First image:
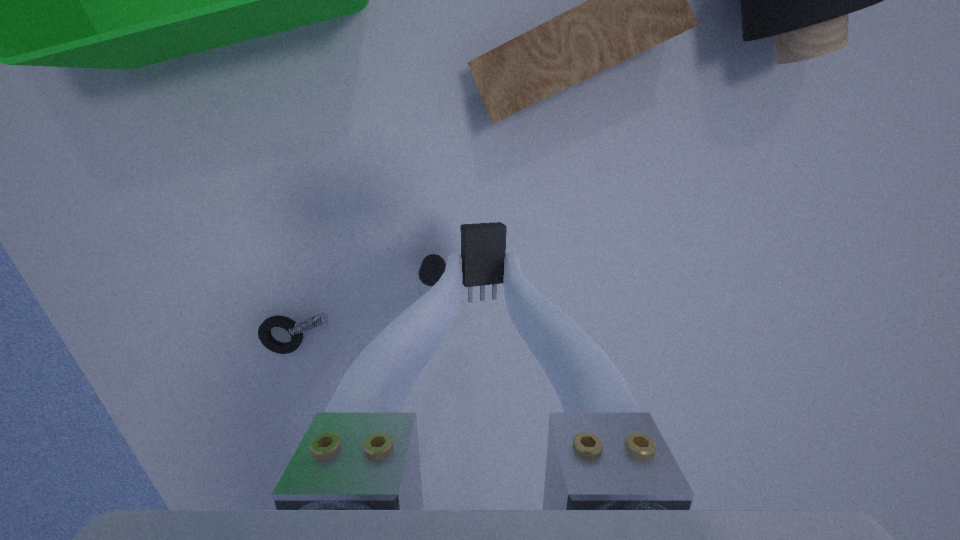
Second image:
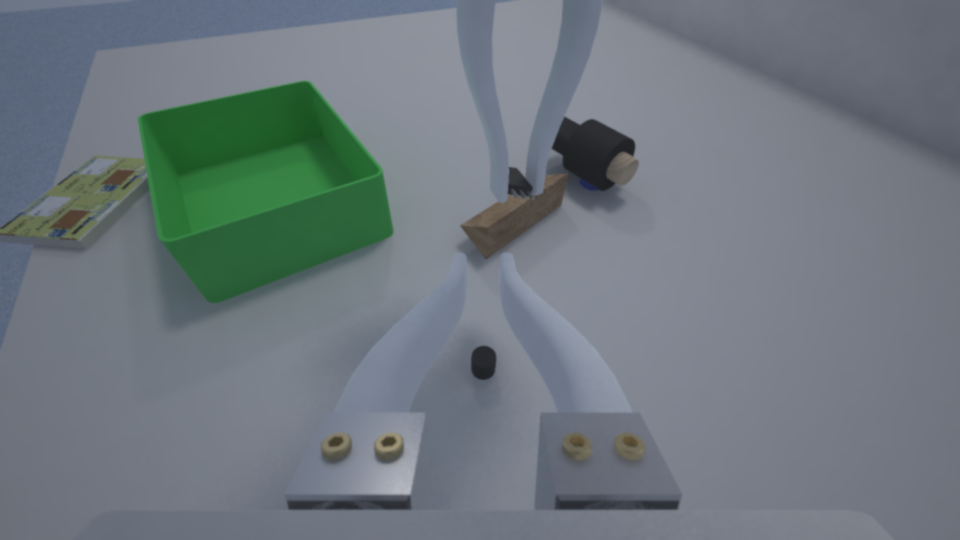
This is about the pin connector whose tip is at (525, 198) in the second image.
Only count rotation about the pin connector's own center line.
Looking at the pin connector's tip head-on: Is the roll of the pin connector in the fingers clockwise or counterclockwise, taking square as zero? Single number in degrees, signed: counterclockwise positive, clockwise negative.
-18.5
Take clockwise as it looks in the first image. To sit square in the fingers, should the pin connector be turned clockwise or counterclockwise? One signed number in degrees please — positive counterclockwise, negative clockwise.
-18.5
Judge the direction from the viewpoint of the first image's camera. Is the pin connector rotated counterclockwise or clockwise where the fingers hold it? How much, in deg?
counterclockwise, 18.5°
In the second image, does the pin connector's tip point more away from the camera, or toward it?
toward
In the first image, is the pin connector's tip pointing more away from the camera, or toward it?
away
